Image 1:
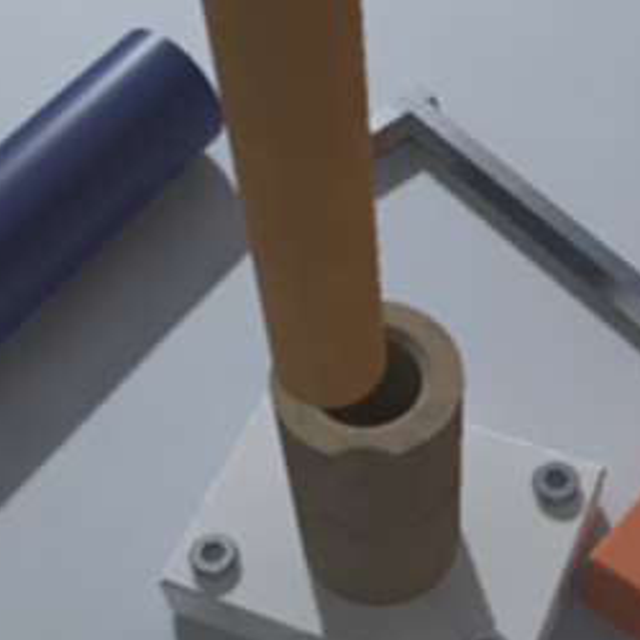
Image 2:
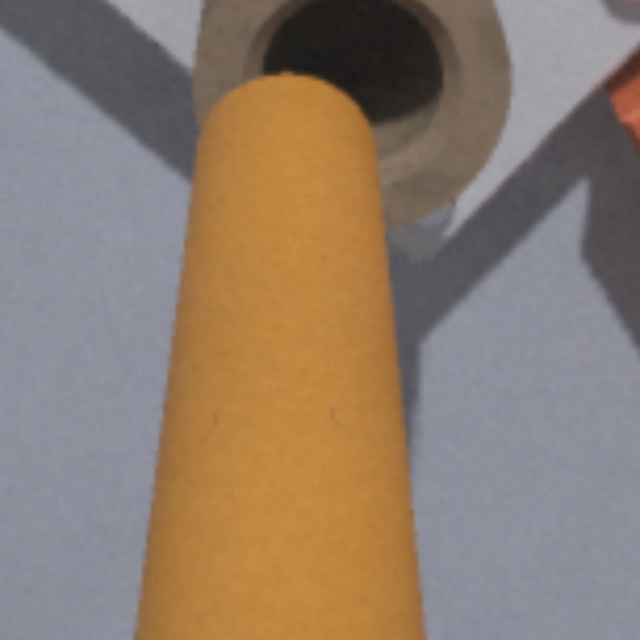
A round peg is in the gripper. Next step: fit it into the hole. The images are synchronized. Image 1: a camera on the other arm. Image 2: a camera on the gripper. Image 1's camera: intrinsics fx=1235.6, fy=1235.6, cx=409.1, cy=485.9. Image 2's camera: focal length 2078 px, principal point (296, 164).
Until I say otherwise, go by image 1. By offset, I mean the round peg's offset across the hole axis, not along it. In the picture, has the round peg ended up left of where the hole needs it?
Yes
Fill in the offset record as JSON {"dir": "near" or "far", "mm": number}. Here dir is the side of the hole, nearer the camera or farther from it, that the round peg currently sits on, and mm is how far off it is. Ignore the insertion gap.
{"dir": "near", "mm": 3.2}
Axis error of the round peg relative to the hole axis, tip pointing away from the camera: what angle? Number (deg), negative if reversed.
0
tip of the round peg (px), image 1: (329, 361)
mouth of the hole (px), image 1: (366, 375)
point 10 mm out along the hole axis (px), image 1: (360, 315)
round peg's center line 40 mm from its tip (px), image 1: (285, 25)
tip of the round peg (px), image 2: (286, 161)
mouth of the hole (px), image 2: (352, 86)
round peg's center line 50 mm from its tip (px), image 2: (280, 618)
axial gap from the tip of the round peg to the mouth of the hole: 7.4 mm
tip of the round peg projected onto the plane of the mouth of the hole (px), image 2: (287, 120)
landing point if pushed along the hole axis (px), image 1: (334, 403)
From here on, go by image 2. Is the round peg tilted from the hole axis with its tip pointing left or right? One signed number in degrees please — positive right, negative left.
0
